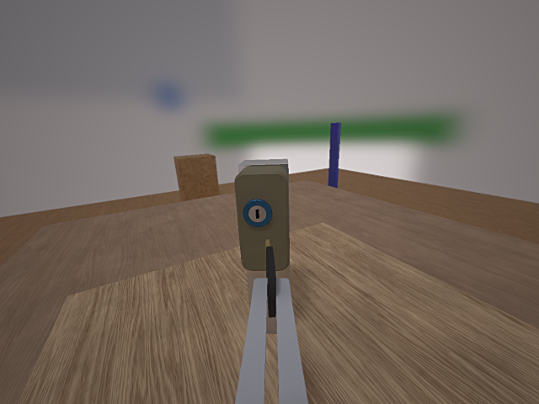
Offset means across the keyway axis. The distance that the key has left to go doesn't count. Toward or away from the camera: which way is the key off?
Away from the camera
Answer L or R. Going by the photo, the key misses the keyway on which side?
R
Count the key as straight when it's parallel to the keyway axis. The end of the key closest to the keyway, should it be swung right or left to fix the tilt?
It should be swung right.
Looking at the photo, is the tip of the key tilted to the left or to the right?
To the left.
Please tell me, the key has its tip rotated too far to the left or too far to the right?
Too far to the left.
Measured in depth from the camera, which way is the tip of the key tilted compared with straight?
Toward the camera
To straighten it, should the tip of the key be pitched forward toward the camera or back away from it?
The tip should be pitched back away from the camera.
